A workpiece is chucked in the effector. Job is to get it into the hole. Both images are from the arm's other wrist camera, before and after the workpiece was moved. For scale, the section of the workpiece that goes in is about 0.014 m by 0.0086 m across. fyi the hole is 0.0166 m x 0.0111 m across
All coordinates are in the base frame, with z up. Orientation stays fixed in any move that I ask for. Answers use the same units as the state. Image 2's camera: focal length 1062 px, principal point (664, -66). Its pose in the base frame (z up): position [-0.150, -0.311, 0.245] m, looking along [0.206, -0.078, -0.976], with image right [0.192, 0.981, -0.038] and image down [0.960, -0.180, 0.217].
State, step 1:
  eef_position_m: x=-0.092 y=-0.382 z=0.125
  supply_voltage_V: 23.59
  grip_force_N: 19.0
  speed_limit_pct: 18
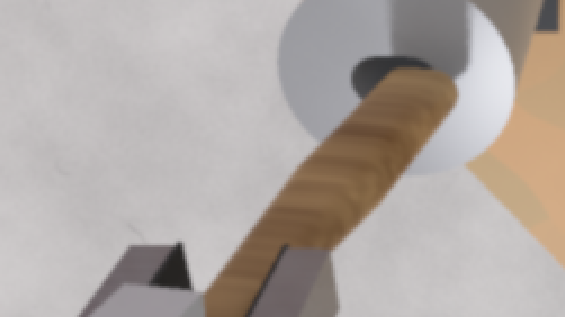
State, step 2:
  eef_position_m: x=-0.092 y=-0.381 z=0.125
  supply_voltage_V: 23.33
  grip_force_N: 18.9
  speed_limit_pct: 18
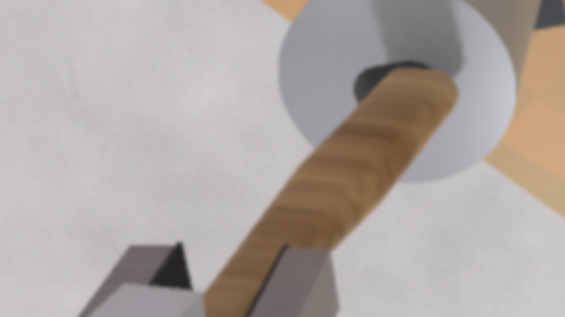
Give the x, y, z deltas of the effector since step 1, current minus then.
x=0.000 y=0.001 z=0.000
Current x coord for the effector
-0.092 m
